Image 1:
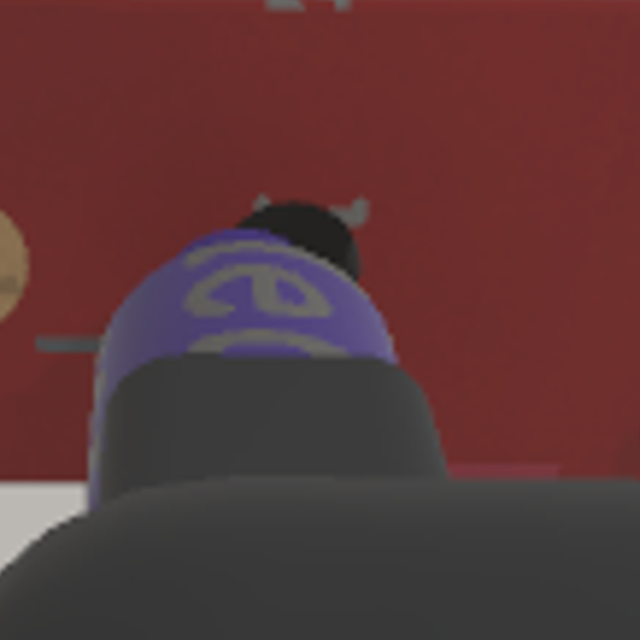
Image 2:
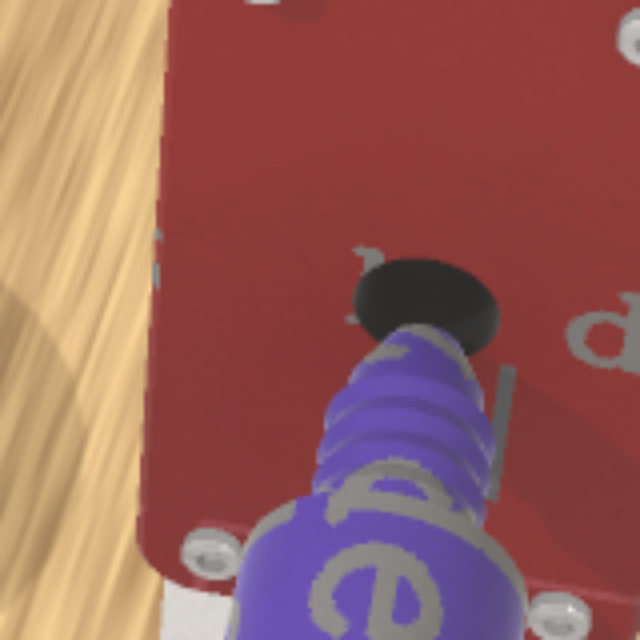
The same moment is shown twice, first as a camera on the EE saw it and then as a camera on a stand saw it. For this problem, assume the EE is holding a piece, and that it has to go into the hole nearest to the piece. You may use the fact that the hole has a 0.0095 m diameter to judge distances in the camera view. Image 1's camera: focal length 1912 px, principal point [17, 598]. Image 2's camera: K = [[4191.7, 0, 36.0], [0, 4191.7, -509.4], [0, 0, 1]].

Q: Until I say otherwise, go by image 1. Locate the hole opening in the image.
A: [289, 269]

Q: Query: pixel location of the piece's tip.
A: [234, 272]

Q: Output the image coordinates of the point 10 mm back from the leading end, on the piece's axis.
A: [239, 327]

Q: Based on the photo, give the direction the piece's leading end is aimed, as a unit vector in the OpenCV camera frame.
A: [0.07, -0.49, 0.87]

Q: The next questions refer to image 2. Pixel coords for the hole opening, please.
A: [426, 309]

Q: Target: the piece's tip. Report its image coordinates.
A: [424, 350]

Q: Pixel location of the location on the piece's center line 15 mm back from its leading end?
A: [392, 534]

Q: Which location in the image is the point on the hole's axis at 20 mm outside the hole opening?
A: [382, 557]

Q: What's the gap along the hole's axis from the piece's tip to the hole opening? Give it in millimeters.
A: 0 mm

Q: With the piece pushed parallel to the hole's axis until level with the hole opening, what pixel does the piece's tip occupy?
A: [424, 348]

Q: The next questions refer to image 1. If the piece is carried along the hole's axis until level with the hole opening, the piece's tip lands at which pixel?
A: [234, 271]

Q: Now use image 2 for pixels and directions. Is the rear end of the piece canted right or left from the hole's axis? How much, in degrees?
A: 0.0°

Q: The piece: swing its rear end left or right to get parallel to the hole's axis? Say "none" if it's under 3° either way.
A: none

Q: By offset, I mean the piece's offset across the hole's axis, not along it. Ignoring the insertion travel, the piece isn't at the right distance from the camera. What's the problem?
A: It's too far from the camera.
